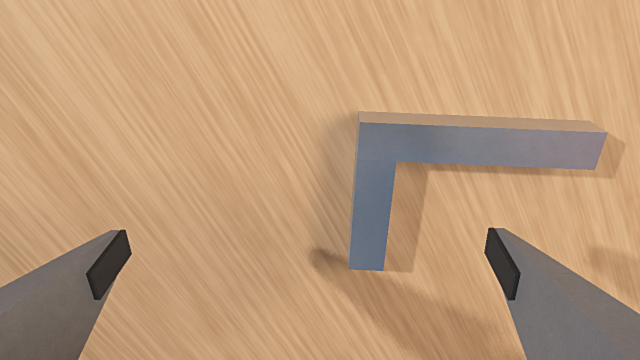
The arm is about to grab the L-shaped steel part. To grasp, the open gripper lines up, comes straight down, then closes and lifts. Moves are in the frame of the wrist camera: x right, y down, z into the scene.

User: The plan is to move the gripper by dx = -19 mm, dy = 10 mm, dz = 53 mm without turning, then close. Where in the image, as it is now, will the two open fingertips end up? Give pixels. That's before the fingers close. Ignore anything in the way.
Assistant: (139, 248) and (392, 247)

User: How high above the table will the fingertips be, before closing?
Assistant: 6 mm

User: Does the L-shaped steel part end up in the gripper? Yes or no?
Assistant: No

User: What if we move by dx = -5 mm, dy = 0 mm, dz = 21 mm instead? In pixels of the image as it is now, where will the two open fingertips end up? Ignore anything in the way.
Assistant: (142, 233) and (449, 231)

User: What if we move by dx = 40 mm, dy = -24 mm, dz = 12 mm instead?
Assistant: (266, 165) and (595, 161)

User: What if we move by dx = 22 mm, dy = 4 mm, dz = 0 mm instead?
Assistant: (201, 254) and (560, 253)

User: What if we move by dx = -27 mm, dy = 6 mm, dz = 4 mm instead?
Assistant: (47, 258) and (389, 257)

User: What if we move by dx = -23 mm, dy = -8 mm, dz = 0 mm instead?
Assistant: (51, 215) and (405, 213)

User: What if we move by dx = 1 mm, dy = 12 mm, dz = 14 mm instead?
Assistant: (152, 270) and (473, 270)
